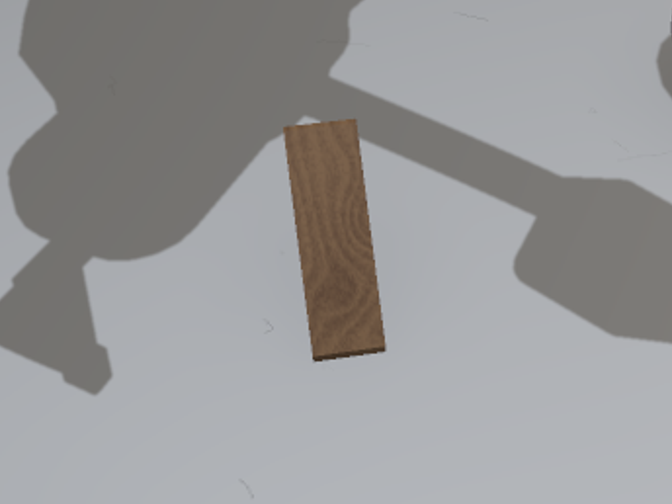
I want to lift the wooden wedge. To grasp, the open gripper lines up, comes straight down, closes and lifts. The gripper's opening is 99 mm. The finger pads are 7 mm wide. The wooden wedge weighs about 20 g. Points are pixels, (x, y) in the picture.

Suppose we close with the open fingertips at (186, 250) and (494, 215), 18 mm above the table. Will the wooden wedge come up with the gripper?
Yes
